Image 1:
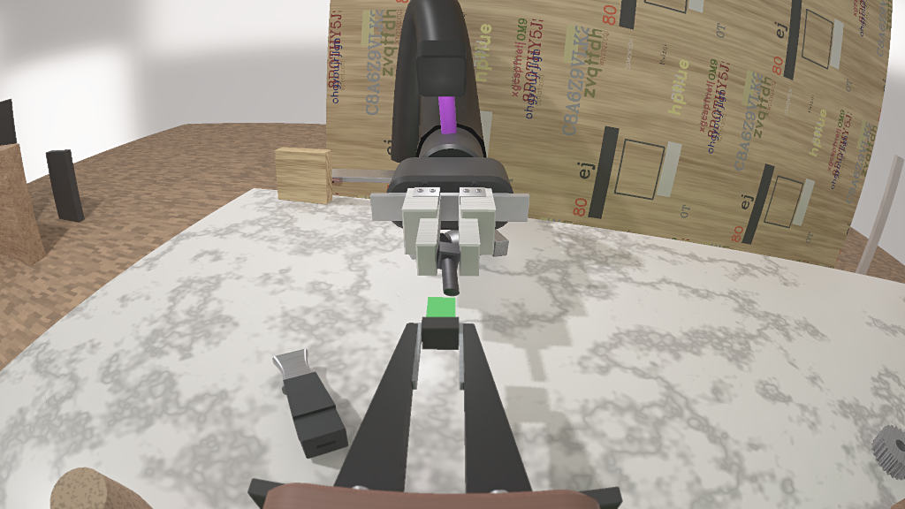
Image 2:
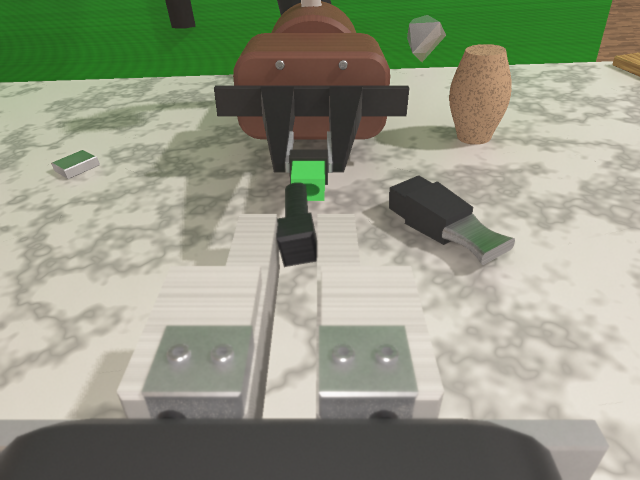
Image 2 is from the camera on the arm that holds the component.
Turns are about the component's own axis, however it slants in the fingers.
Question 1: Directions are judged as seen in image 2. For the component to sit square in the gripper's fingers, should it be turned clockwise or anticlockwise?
Clockwise
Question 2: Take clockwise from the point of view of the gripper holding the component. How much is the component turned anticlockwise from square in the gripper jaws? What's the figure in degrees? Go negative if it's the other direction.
9.9
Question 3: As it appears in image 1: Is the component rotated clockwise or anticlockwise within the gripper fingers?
Clockwise
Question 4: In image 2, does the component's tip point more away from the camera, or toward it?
Away
